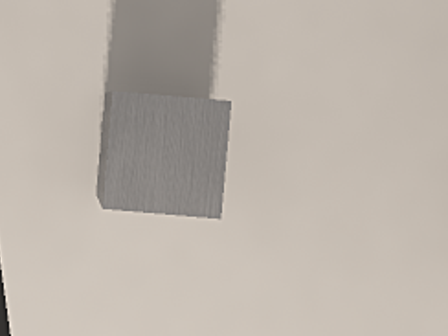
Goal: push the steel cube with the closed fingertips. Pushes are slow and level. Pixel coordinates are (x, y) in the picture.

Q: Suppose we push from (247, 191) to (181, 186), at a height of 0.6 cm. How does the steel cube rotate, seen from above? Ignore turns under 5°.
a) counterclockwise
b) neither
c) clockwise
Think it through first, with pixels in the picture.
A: In the picture, it goes mostly left.
The center of mass is at (158, 151). Projected to the push's height, it's at (153, 149).
The push's line passes below the center of mass.
Pushing left, below the center of mass, turns it clockwise.
Answer: c
